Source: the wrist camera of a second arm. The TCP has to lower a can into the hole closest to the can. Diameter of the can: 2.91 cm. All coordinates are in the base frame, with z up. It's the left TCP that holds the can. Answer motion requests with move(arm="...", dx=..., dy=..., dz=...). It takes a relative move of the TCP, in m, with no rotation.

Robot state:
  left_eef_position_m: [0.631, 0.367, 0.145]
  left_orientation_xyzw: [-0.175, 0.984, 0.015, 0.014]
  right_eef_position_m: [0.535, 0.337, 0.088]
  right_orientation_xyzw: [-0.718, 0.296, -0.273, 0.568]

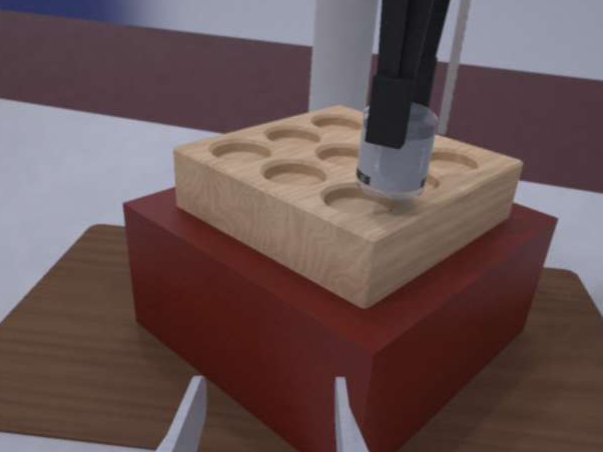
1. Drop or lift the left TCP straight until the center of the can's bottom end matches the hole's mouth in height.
move(arm="left", dx=0.000, dy=0.000, dz=-0.007)

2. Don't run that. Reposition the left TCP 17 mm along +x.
move(arm="left", dx=0.017, dy=0.000, dz=0.000)
